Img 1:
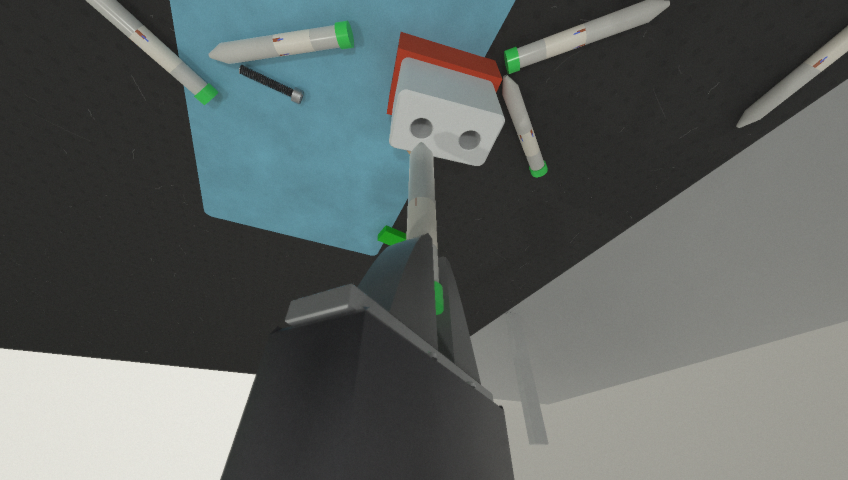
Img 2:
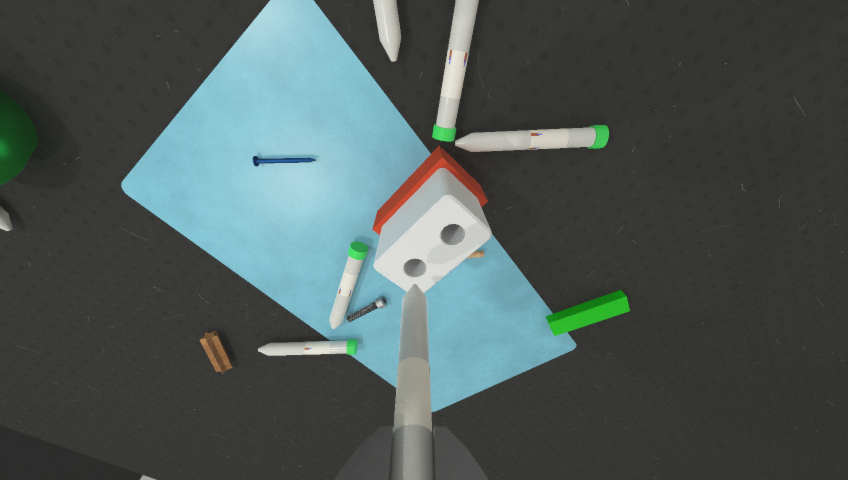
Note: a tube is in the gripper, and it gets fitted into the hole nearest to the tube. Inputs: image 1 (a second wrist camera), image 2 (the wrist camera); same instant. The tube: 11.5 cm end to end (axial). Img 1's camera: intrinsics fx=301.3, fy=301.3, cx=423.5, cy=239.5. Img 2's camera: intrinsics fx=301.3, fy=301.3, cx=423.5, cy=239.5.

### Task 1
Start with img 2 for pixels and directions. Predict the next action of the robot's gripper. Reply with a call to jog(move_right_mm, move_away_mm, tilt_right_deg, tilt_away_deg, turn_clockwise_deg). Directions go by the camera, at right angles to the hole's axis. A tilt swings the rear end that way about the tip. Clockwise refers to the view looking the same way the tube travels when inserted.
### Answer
jog(-0.1, -0.1, 0, 0, 0)
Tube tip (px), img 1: (421, 144)
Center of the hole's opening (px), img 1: (421, 129)
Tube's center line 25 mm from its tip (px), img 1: (421, 168)
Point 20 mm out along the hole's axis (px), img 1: (421, 146)
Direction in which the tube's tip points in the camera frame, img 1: [-0.01, -0.77, 0.63]
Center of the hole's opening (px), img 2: (415, 268)
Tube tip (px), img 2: (415, 286)
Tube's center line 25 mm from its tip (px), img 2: (414, 316)
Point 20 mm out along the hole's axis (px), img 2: (414, 288)
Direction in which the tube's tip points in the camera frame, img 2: [-0.02, -0.52, 0.86]
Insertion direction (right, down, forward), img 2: [-0.02, -0.52, 0.86]
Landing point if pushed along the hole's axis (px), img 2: (415, 268)
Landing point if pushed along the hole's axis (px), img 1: (421, 129)
